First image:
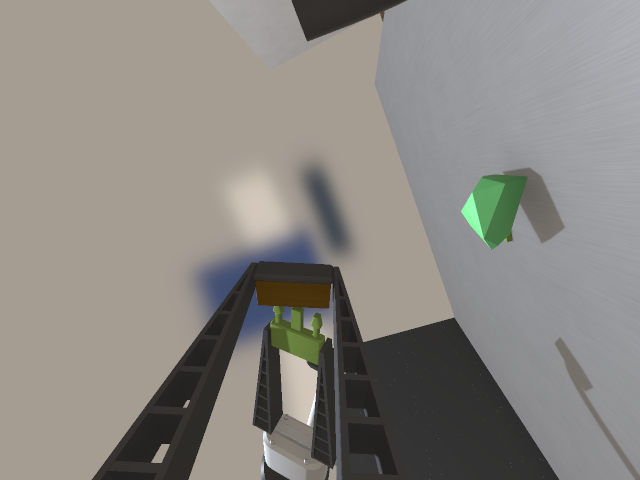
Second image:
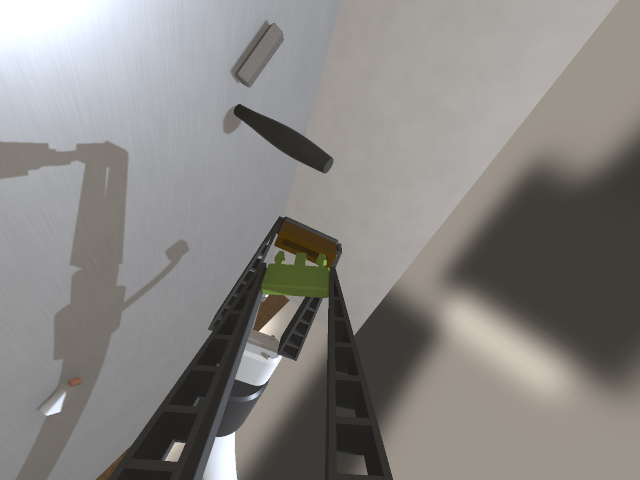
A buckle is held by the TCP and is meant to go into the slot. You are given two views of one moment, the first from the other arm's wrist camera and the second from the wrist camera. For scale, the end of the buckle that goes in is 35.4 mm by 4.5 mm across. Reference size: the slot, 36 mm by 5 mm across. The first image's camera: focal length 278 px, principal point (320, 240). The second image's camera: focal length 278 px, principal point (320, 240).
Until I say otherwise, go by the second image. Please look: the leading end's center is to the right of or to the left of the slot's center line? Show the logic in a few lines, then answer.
Leading end at (301, 254), slot at (305, 250)
Gap along the axis ≈ 5.8 mm
Pushed straight in, it lands at (302, 250)
Its miss has a component of 3.1 px left
Scale that way ≈ 1.39 px/mm
Offset = 3.1 / 1.39 = 2.2 mm
Final answer: Left

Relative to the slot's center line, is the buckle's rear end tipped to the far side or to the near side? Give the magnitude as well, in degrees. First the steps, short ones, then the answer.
Leading end at (301, 254)
30 mm back along its center line: (296, 280)
If it were straight, that would be at (296, 280)
The difference has a component of 0.0 px to the near side
At about 1.33 px/mm, that's 0.0 / 1.33 = 0.0 mm
Its rear end leans asin(0.0 / 30) = 0° that way
Final answer: 0 deg

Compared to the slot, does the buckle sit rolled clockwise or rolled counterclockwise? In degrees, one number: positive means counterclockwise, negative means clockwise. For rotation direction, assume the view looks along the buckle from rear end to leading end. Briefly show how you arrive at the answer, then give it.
Across its leading end, its midline runs from (279, 253) to (324, 256)
Matched to the slot, that would run from (280, 245) to (322, 263)
So it's rolled about 23° counterclockwise
Final answer: +23
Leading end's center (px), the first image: (297, 308)
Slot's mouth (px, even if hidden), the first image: (294, 300)
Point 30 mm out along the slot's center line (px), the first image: (294, 334)
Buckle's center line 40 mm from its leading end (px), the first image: (296, 351)
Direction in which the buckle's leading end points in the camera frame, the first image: [0.05, -0.88, -0.47]
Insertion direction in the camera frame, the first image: [0.05, -0.88, -0.47]
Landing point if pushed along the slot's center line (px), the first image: (297, 301)
